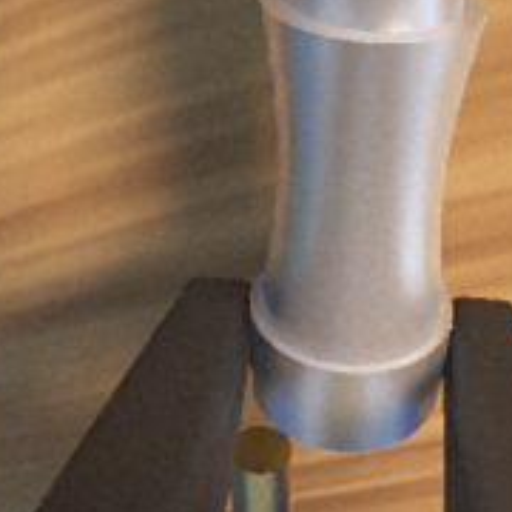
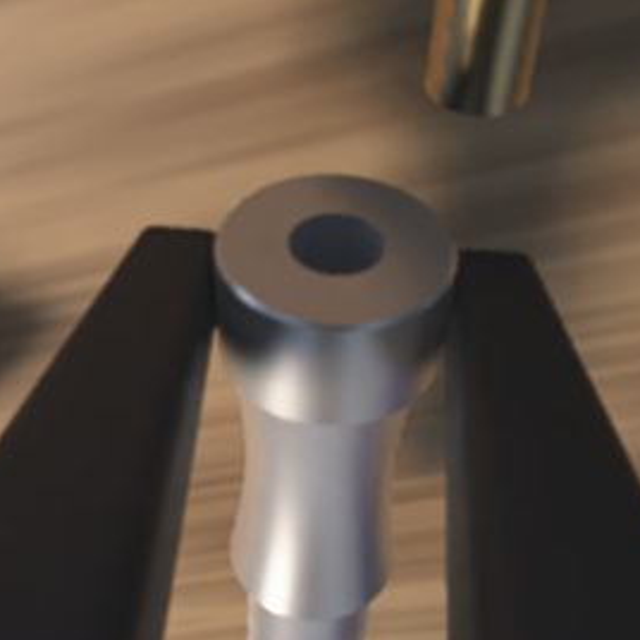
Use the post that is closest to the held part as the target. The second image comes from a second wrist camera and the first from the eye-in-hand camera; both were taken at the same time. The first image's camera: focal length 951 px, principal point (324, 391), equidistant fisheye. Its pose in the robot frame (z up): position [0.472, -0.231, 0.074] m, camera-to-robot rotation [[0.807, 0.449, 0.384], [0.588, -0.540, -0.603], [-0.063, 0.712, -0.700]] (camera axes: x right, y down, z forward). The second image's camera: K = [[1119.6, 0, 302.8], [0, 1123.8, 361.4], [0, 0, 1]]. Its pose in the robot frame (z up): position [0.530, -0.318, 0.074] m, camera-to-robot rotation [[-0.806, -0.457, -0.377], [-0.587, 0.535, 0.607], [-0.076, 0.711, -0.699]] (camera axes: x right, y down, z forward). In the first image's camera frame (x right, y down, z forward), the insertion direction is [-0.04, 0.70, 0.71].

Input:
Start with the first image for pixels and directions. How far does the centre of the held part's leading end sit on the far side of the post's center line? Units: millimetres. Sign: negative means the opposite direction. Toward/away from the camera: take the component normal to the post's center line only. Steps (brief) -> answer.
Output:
The first image: leading end at (345, 382), post at (260, 449)
The second image: leading end at (336, 243), post at (476, 87)
Let g be the gap along the axis, d the offset away from the first image's camera, and s the offset to the right in the first image
s ≈ 7.5 mm
In the first image it looks 5.5 mm out along the axis: 0.65 g + 0.75 d - 0.05 s = 5.5
In the second image it looks 11.0 mm out along the axis: 0.86 g - 0.52 d + 0.03 s = 11.0
Solving: g = 11.3 mm, d = -2.0 mm
Answer: -2.0
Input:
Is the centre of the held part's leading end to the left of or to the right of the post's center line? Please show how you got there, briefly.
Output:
Leading end at (345, 382), post at (260, 449)
Gap along the axis ≈ 11.4 mm
Pushed straight on, it lands at (338, 468)
Its miss has a component of 78.9 px to the right
Scale that way ≈ 10.58 px/mm
Offset = 78.9 / 10.58 = 7.5 mm
Answer: Right
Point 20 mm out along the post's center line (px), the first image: (258, 285)
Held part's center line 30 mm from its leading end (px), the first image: (369, 57)
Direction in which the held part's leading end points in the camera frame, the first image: [-0.04, 0.70, 0.71]
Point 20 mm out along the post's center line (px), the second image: (434, 330)
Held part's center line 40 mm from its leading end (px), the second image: (310, 583)
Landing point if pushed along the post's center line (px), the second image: (347, 93)
